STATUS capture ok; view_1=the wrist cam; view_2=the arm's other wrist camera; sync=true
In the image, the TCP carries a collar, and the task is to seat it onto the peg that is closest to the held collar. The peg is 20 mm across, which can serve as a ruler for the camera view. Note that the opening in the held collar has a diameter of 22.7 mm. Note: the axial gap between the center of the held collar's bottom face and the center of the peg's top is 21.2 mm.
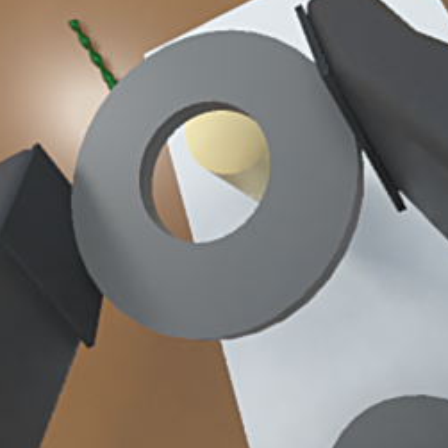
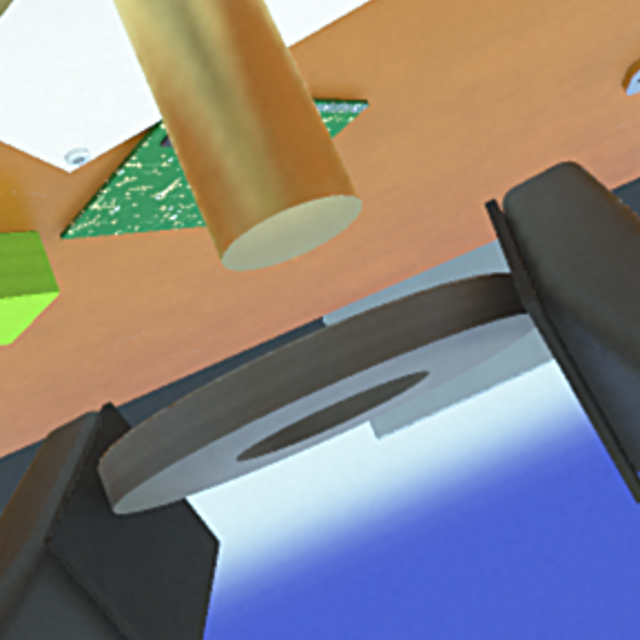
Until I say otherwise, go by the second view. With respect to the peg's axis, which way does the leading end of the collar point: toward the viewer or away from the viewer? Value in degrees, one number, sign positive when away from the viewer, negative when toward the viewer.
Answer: -1
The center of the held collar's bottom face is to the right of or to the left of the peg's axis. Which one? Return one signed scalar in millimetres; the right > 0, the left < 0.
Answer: -4.3
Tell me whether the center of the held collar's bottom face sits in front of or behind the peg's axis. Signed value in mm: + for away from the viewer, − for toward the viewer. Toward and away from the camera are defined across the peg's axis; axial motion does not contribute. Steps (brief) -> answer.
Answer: The second view: leading end at (316, 377), peg at (292, 234)
The first view: leading end at (213, 176), peg at (229, 125)
Let g be the gap along the axis, d the offset away from the second view's camera, and s the offset to the right in the second view
s ≈ -4.3 mm
In the second view it looks 15.1 mm out along the axis: 0.95 g + 0.31 d + 0.01 s = 15.1
In the first view it looks 8.0 mm across the axis (down is positive): -0.68 d + 0.74 s = 8.0
Solving: g = 21.3 mm, d = -16.4 mm
So: -16.4
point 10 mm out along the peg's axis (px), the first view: (210, 109)
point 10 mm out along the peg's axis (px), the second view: (323, 302)
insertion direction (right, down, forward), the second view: [-0.40, -0.87, 0.29]
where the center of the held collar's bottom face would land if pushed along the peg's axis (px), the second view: (242, 208)
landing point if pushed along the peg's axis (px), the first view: (256, 203)
